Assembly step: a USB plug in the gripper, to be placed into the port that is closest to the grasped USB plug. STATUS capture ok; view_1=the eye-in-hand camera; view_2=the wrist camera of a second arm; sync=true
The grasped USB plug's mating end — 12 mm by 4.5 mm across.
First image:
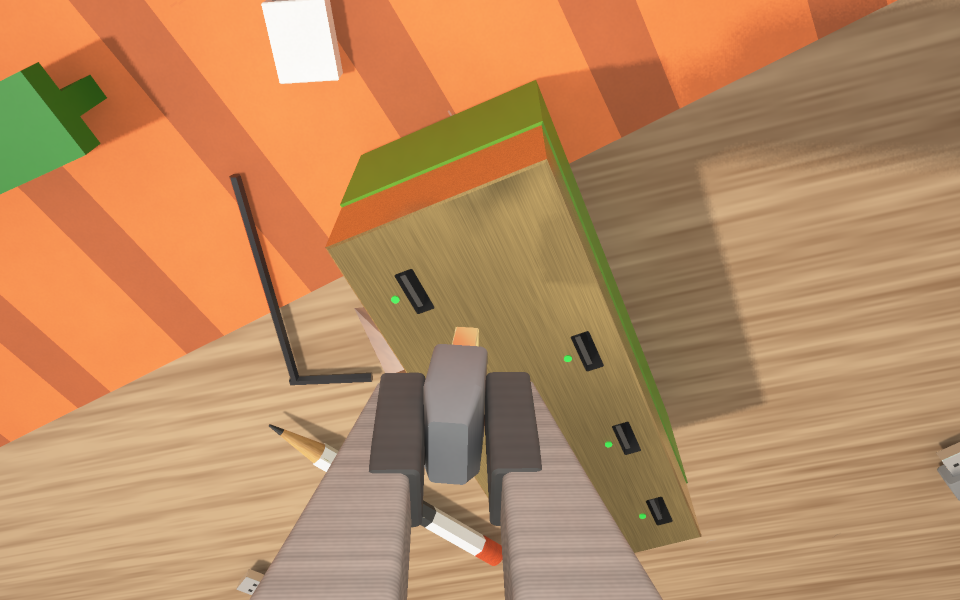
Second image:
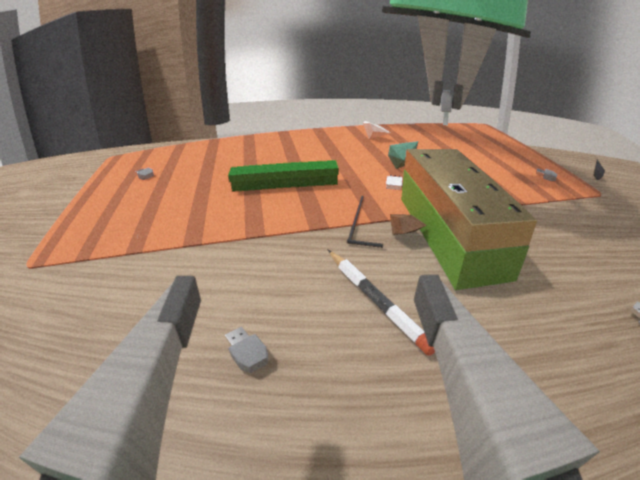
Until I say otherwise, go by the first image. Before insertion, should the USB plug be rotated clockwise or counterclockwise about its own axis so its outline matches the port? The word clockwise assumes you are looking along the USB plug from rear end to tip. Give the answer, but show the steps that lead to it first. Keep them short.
Across its tip, its midline runs from (455, 352) to (478, 354)
Matched to the port, that would run from (456, 356) to (477, 349)
So it's rolled about 25° clockwise
Final answer: counterclockwise
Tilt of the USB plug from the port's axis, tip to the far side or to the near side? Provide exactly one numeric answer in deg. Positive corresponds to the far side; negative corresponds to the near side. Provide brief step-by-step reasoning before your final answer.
If it were straight, the USB plug would be seen about 39° from end-on
It's seen about 32° from end-on
Its rear end leans 39 - 32 = 7° to the near side, so its tip points to the far side
Final answer: +7
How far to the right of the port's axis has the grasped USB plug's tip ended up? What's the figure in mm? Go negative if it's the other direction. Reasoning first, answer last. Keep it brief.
Tip at (466, 353), port at (414, 291)
Gap along the axis ≈ 30.4 mm
Pushed straight in, it lands at (471, 271)
Its miss has a component of 53.8 px right
Scale that way ≈ 4.25 px/mm
Offset = 53.8 / 4.25 = 12.7 mm
Final answer: +12.7
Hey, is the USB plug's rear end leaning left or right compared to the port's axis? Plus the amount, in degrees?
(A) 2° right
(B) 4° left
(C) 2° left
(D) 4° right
B
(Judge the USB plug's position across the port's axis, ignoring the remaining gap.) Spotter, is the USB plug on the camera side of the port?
Yes
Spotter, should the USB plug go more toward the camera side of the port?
No
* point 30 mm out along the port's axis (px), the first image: (400, 373)
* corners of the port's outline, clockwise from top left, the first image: (393, 275), (412, 268), (435, 308), (417, 314)
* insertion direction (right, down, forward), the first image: [0.02, -0.56, 0.83]
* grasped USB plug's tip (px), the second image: (445, 124)
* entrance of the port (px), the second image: (427, 155)
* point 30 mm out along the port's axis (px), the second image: (430, 124)
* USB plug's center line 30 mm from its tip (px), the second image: (446, 91)
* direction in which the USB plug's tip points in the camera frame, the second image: [0.04, 0.89, 0.45]
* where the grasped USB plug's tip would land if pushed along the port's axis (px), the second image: (441, 155)
